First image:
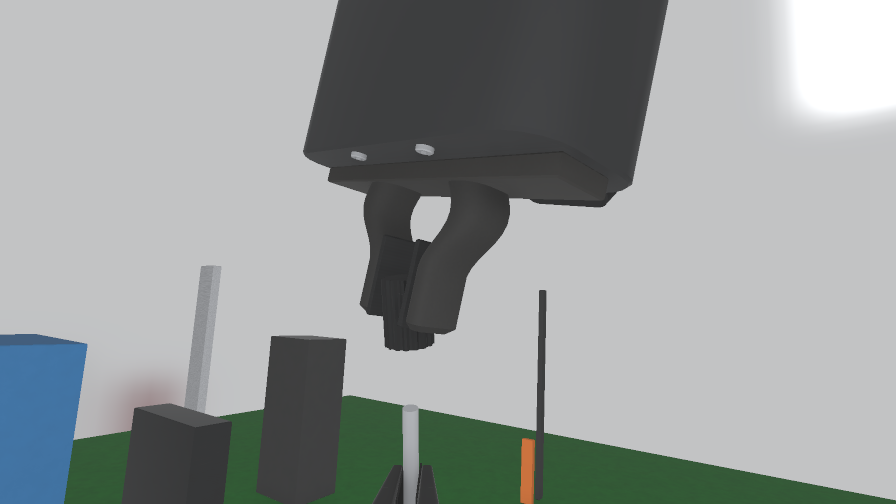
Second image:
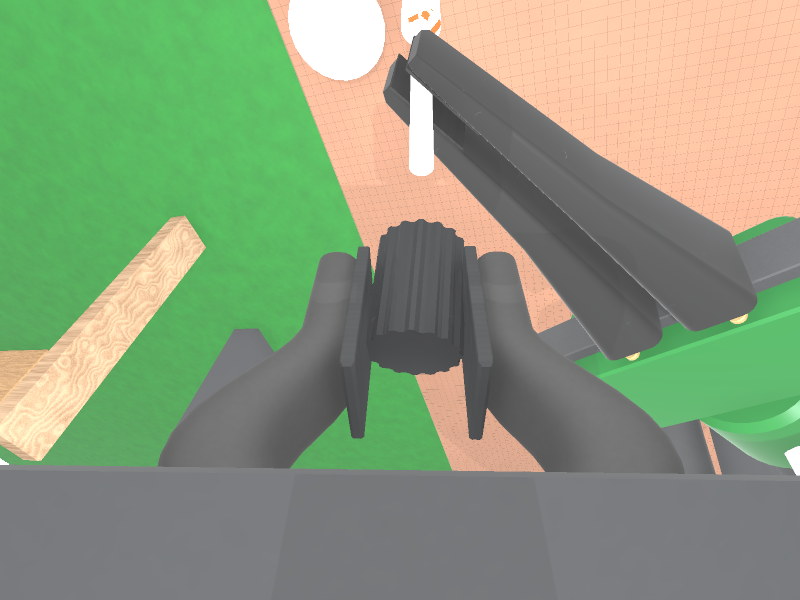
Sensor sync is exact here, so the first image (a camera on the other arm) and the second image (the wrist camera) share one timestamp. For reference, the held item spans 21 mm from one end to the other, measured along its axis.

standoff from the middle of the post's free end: 21.5 mm
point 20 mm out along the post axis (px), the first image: (409, 348)
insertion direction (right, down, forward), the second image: [0.02, -0.84, 0.54]
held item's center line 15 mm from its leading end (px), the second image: (415, 320)
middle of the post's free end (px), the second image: (421, 166)
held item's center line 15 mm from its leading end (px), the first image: (407, 296)
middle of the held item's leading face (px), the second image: (422, 248)
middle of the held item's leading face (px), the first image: (409, 343)
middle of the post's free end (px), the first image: (410, 408)
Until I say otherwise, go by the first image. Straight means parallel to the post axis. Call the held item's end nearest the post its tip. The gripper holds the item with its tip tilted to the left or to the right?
The tip is tilted to the right.
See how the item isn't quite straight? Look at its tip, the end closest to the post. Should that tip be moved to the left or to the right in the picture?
Left
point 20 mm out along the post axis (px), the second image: (422, 242)
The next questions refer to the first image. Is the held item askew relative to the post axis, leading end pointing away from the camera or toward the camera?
toward
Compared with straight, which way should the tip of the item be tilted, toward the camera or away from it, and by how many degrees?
Away from the camera, 3.3°
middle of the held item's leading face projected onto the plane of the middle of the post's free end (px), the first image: (410, 408)
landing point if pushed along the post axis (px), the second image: (421, 166)
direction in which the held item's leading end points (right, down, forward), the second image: [0.09, -0.84, 0.54]
